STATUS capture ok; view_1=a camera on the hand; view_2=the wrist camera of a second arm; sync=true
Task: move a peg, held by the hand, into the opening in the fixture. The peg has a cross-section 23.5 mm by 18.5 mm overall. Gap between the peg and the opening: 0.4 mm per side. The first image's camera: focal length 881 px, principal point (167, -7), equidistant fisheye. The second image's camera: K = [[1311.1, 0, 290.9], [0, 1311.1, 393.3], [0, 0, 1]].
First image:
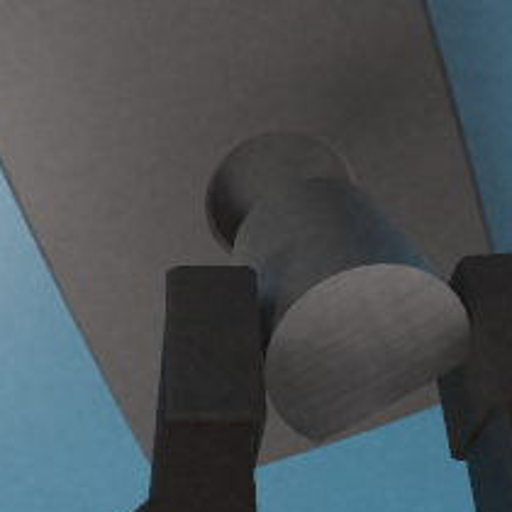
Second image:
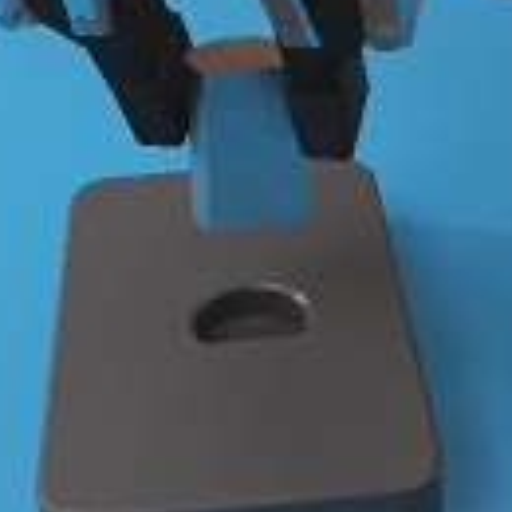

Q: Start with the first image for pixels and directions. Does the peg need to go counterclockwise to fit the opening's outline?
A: No
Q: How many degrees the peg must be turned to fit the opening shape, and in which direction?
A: 8.7° clockwise
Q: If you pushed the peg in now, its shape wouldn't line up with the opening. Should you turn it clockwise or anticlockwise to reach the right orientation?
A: Turn it clockwise.
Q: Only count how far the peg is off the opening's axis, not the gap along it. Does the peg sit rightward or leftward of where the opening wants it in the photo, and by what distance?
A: Rightward, 2.1 mm
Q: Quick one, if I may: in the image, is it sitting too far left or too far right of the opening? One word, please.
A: right
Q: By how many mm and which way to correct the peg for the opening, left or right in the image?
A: 2.1 mm left
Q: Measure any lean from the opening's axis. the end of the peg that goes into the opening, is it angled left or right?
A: left
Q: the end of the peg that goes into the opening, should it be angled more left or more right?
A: right
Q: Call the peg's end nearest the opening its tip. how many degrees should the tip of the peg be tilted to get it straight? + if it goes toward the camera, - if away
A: +5.1°
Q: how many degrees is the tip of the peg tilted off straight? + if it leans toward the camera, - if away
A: -5.1°
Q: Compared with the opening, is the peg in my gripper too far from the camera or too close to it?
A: It's too close to the camera.
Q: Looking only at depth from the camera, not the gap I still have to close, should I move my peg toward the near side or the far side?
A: Toward the far side.
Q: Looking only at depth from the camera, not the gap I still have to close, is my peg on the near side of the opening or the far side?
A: It's on the near side.
